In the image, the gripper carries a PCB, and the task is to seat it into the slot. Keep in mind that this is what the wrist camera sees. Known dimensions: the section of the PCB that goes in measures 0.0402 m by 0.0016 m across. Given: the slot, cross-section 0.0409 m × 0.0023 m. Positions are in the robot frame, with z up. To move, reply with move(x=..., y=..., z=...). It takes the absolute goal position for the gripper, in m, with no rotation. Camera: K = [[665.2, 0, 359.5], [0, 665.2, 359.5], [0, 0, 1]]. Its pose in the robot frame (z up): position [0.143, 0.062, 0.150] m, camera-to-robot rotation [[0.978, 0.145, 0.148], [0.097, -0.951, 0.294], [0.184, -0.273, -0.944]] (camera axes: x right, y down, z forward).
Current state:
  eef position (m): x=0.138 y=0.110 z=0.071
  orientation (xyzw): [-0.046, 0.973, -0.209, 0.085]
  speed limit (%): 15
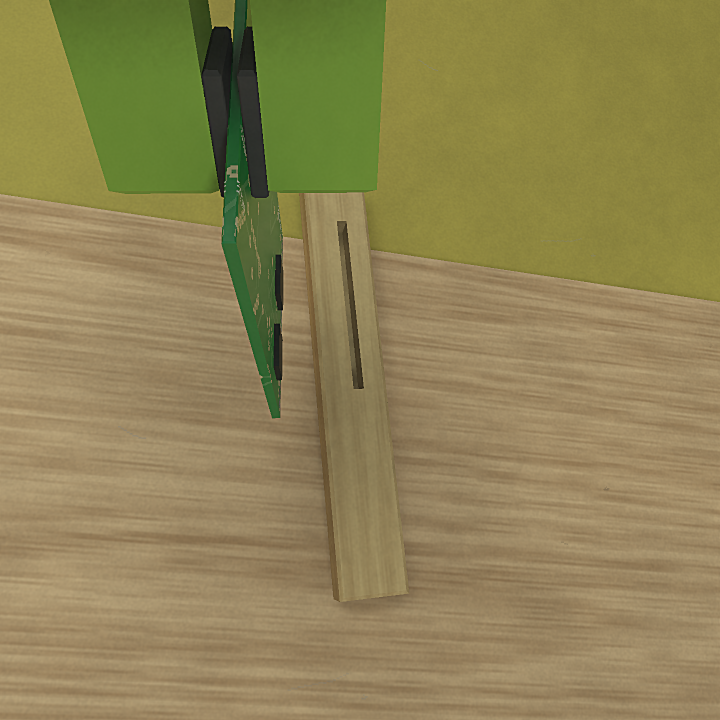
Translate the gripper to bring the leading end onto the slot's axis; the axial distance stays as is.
move(x=0.154, y=0.122, z=0.071)
